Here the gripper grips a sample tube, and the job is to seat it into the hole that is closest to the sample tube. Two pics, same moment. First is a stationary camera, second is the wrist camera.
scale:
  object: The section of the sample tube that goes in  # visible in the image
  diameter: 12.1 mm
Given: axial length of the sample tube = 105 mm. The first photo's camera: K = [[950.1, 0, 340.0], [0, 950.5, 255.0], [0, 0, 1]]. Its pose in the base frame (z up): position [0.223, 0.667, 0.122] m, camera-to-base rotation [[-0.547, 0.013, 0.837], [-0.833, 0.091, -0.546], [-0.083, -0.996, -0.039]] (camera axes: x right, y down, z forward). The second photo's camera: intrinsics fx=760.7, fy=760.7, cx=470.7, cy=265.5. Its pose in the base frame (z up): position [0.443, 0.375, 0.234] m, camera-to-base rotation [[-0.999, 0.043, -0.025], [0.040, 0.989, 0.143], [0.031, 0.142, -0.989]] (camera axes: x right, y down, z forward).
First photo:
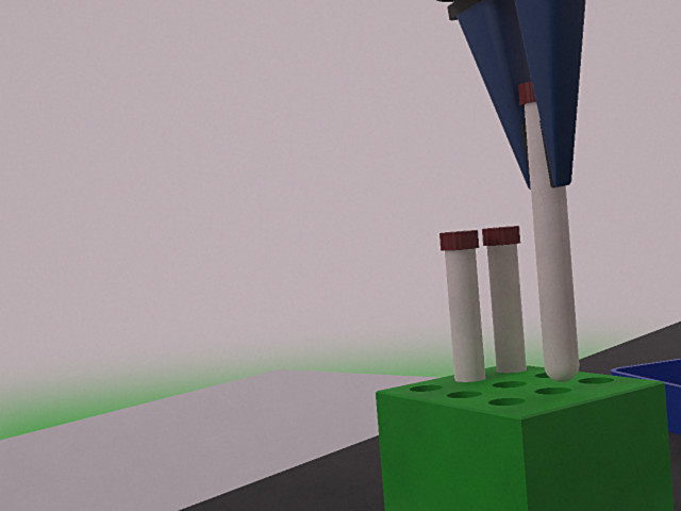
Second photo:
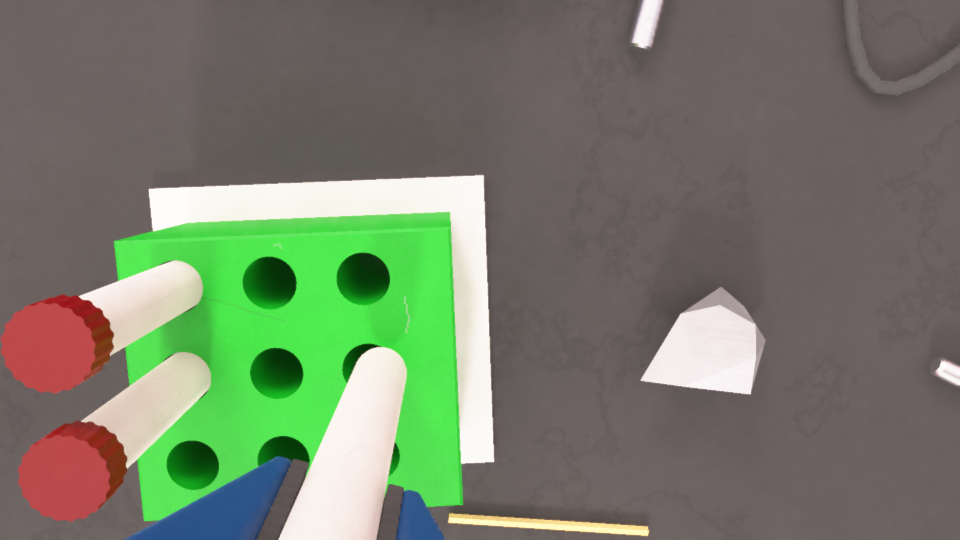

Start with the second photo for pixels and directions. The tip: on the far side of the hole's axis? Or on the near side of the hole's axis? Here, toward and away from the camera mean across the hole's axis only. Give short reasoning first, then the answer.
The second photo: tip at [382, 366], hole at [368, 369]
The first photo: tip at [562, 381], hole at [552, 390]
Let g be the gap along the axis, d the offset away from the second photo's camera, and s the offset to the right in the second photo
s ≈ 3.0 mm
In the second photo it looks -1.7 mm out along the axis: 0.29 g + 0.96 d - 0.03 s = -1.7
In the first photo it looks 3.0 mm out along the axis: 0.98 g - 0.08 d - 0.18 s = 3.0
Solving: g = 3.4 mm, d = -2.7 mm
Final answer: near side
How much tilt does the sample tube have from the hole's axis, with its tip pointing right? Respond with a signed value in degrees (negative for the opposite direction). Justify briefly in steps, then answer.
Tip at [382, 366]
50 mm back along its center line: [358, 445]
If it were straight, that would be at [358, 445]
The difference has a component of 0.0 px left
At about 5.8 px/mm, that's 0.0 / 5.8 = 0.0 mm
Its rear end leans asin(0.0 / 50) = 0° that way
Final answer: 0
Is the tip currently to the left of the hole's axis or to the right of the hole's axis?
right
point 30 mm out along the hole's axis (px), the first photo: [546, 306]
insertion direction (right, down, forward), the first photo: [0.08, 1.00, 0.04]
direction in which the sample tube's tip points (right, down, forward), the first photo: [0.08, 1.00, 0.04]
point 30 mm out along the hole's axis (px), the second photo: [353, 409]
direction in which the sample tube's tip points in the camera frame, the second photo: [-0.03, -0.14, 0.99]
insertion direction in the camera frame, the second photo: [-0.03, -0.14, 0.99]
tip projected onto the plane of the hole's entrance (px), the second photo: [383, 362]
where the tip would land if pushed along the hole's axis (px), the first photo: [563, 391]
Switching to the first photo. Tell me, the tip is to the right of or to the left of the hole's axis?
right
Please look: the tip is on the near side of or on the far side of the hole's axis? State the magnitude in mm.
near side, 1.6 mm
